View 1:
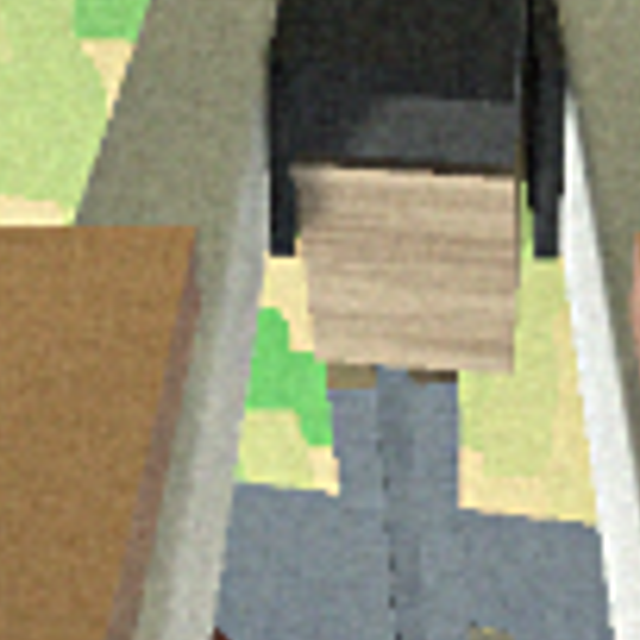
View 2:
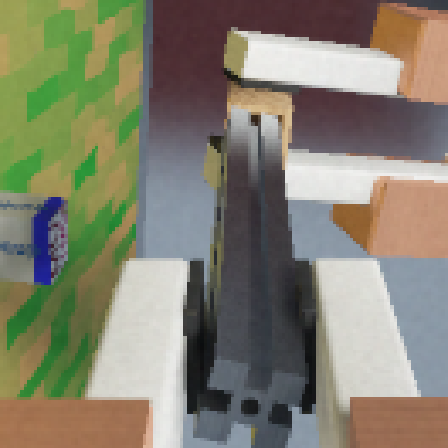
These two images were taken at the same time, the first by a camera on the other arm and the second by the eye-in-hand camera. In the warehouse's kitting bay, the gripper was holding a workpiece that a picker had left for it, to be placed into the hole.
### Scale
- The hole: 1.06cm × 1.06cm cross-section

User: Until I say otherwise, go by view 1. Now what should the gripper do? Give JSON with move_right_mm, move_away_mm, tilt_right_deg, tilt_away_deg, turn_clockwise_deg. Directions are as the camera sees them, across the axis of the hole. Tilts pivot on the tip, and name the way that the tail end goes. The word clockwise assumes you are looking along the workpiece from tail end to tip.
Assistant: {"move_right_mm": 2.7, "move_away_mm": -2.6, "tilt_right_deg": 0, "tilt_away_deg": 0, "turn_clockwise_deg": -9}
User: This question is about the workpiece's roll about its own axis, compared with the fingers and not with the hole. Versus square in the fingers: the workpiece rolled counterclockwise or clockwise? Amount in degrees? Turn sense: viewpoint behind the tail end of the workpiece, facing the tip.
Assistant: clockwise, 15°
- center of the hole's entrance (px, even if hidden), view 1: (423, 285)
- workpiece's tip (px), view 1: (390, 330)
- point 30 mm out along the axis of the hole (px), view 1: (433, 504)
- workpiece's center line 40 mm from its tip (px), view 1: (408, 589)
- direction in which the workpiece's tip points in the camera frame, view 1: [-0.04, -0.77, -0.64]
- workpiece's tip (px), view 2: (248, 134)
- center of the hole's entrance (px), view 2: (257, 137)
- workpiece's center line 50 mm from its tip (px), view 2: (249, 223)
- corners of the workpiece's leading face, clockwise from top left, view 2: (231, 105), (278, 117), (266, 162), (219, 150)
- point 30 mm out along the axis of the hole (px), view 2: (259, 182)
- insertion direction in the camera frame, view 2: [0.00, -0.33, 0.94]
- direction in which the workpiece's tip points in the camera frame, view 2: [0.00, -0.33, 0.94]
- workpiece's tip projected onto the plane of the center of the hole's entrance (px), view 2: (248, 122)
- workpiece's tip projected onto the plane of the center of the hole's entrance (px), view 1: (385, 258)
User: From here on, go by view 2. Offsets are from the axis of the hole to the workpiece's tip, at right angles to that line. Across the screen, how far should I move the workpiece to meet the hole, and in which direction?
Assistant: 2 mm to the right
